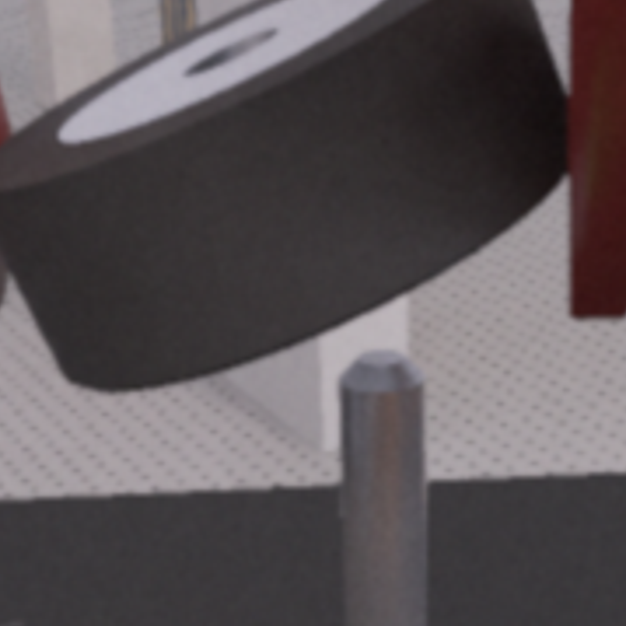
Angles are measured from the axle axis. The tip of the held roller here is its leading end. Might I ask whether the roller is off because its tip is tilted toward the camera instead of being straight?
Yes

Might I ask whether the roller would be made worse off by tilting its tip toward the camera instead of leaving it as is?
Yes

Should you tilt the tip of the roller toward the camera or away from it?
away

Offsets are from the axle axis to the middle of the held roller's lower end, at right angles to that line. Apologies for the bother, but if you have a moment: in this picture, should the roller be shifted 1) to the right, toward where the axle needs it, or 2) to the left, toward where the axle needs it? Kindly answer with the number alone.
1

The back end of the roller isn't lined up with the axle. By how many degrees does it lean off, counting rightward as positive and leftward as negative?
-22°
